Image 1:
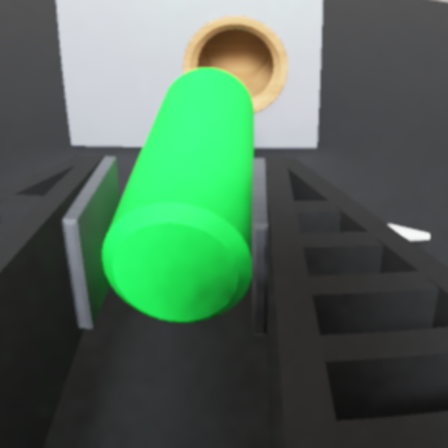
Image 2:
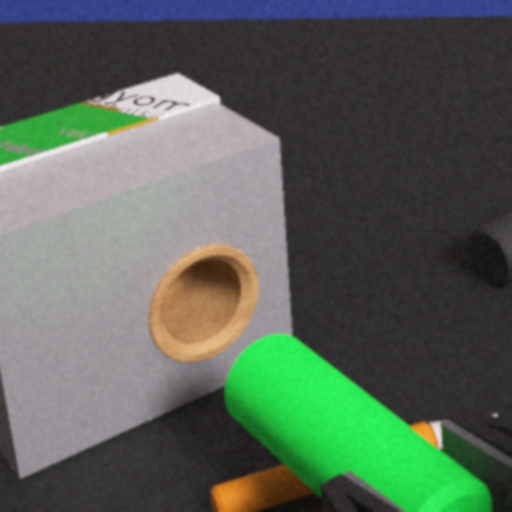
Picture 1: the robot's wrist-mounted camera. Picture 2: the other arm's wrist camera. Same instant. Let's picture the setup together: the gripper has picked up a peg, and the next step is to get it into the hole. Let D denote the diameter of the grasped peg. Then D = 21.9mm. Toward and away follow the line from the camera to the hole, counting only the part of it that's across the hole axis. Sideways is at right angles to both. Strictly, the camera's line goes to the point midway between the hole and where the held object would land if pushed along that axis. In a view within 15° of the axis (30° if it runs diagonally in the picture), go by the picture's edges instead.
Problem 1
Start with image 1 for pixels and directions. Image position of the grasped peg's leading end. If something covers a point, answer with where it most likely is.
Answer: (208, 108)
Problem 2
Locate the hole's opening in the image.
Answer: (235, 68)
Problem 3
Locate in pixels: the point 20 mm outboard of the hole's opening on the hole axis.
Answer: (233, 92)
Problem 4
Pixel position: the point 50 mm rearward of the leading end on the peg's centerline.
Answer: (185, 221)
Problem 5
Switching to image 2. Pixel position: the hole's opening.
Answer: (206, 305)
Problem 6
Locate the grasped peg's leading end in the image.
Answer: (261, 374)
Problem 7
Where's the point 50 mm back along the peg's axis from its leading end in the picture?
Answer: (404, 495)
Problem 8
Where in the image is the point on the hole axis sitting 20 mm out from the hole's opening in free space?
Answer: (251, 342)
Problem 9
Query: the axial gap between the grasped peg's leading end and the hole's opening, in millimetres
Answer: 32 mm
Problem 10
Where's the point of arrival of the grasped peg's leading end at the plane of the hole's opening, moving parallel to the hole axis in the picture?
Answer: (187, 312)
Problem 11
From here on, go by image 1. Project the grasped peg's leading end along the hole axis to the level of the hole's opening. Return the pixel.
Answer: (216, 67)
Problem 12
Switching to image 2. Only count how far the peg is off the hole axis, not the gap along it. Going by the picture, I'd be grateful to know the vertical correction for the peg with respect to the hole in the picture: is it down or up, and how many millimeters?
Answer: Up, 4 mm
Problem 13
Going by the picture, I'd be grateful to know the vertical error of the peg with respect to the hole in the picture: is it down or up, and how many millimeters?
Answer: Down, 4 mm
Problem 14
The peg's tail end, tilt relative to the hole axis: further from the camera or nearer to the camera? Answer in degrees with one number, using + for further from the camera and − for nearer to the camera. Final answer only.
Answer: -1
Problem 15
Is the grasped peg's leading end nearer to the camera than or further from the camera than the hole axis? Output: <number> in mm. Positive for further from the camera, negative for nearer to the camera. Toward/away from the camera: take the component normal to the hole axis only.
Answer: -3
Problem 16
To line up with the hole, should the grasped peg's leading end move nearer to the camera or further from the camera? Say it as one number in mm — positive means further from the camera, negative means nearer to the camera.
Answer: 3
